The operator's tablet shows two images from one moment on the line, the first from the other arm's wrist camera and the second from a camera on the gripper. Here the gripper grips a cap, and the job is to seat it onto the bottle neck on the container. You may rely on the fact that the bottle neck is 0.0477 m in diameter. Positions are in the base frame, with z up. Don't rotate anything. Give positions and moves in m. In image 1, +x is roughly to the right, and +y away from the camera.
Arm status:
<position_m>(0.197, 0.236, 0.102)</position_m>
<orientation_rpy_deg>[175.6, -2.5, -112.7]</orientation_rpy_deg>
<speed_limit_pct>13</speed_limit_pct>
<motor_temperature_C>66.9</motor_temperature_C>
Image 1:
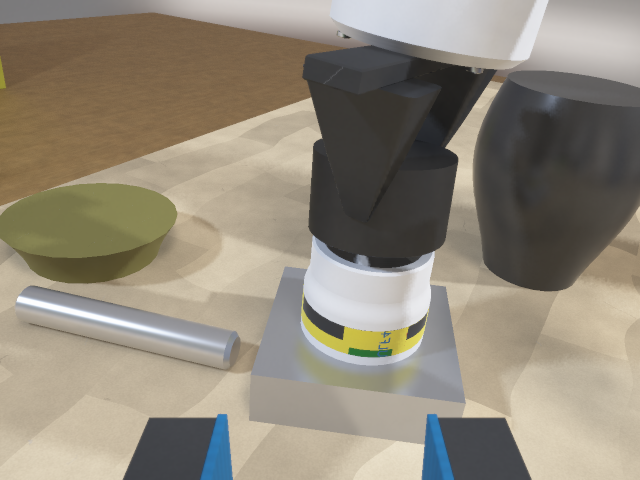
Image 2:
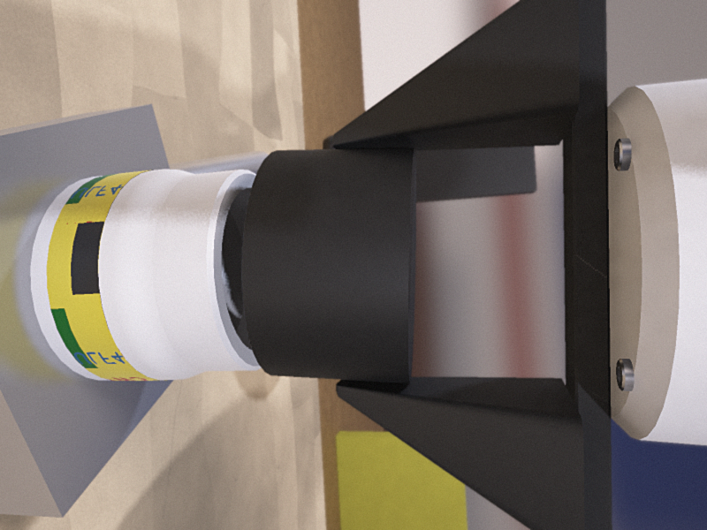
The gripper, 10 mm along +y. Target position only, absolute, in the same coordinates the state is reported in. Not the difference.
(0.197, 0.246, 0.102)
